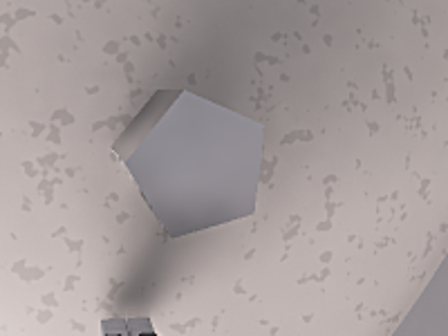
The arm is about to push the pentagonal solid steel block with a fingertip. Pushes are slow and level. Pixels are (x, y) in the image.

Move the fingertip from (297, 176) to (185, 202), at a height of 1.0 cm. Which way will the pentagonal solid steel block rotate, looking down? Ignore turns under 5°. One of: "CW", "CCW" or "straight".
CW
